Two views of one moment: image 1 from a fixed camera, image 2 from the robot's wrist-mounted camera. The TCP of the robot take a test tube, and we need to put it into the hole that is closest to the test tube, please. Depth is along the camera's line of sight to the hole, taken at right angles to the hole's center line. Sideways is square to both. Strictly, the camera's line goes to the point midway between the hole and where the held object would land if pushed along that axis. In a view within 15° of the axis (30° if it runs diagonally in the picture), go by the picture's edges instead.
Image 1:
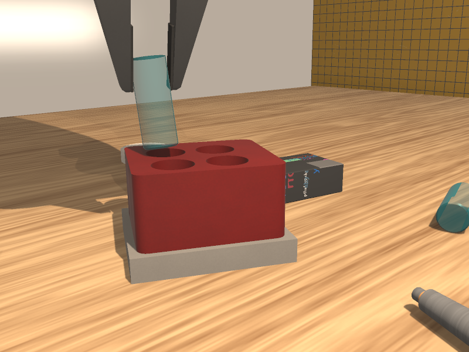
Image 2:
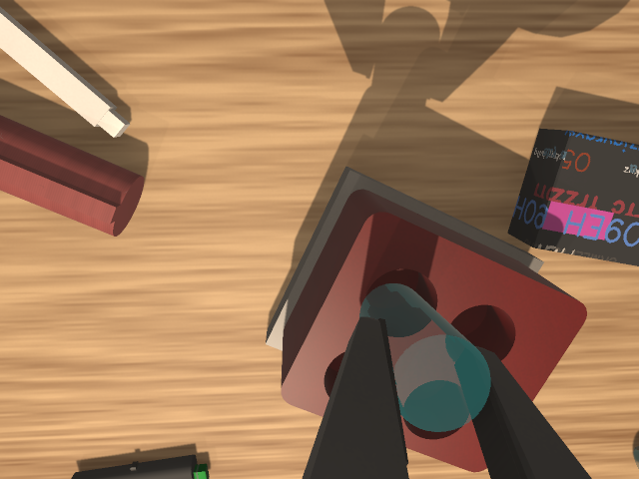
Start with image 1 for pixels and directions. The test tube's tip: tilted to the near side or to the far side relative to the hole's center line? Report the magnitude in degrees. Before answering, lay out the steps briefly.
If it were straight, the test tube would be seen about 78° from end-on
It's seen about 85° from end-on
Its tail end leans 85 - 78 = 7° to the far side, so its tip points to the near side
Answer: 7° to the near side

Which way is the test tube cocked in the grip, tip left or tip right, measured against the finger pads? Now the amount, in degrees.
4° right

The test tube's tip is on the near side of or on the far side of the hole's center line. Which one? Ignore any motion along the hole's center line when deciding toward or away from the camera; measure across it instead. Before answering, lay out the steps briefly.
Image 1: tip at (161, 147), hole at (165, 152)
Image 2: tip at (391, 314), hole at (401, 303)
Let g be the gap along the axis, d the offset away from image 1's camera, and s the offset to the right in image 1
s ≈ -2.1 mm
In image 1 it looks 3.0 mm out along the axis: 0.98 g + 0.22 d = 3.0
In image 2 it looks -3.8 mm across the axis (right is positive): 0.88 d + 0.47 s = -3.8
Solving: g = 3.8 mm, d = -3.2 mm
Answer: Near side

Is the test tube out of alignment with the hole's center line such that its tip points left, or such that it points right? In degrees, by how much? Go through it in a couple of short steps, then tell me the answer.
Tip at (161, 147)
30 mm back along its center line: (152, 89)
If it were straight, that would be at (158, 89)
The difference has a component of 6.0 px left
At about 1.99 px/mm, that's 6.0 / 1.99 = 3.0 mm
Its tail end leans asin(3.0 / 30) = 6° that way, so its tip points right
Answer: 6° right

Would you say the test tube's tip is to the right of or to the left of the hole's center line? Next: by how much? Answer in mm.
2.1 mm left

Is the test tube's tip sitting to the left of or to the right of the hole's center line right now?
Left
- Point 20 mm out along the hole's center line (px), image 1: (163, 115)
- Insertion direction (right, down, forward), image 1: [0.01, 0.97, 0.26]
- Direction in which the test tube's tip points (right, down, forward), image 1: [0.13, 0.98, 0.15]
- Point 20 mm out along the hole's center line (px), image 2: (419, 336)
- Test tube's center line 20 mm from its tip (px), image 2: (408, 337)
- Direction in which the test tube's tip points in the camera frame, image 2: [-0.04, -0.11, 0.99]
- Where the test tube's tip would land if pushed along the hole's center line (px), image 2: (389, 309)
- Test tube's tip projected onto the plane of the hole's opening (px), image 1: (161, 154)
